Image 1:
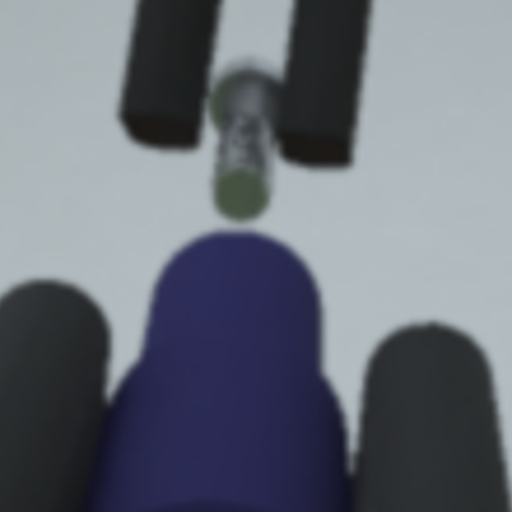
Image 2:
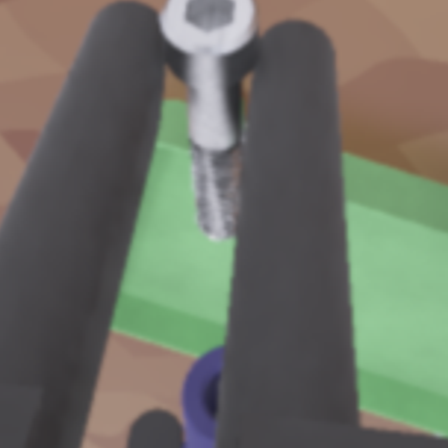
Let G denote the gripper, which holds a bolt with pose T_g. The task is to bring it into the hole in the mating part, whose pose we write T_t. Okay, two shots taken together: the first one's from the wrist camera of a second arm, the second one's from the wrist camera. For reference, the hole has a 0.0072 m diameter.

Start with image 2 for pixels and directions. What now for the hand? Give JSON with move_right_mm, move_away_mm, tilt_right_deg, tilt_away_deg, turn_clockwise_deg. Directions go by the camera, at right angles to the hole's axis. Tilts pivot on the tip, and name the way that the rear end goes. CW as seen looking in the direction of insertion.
{"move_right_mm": -0.1, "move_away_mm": -3.4, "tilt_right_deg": 0, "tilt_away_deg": 0, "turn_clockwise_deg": 0}
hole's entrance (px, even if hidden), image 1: (236, 309)
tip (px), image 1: (241, 194)
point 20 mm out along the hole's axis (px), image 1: (243, 222)
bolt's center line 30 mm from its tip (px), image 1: (249, 109)
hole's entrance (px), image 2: (232, 393)
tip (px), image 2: (222, 217)
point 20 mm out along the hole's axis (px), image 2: (227, 320)
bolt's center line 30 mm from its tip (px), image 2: (212, 53)
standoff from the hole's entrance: 37 mm
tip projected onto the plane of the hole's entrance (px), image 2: (231, 367)
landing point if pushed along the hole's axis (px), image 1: (226, 349)
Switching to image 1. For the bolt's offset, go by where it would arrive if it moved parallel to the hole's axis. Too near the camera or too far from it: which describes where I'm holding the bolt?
Too far from it.
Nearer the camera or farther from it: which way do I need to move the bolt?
Nearer the camera.
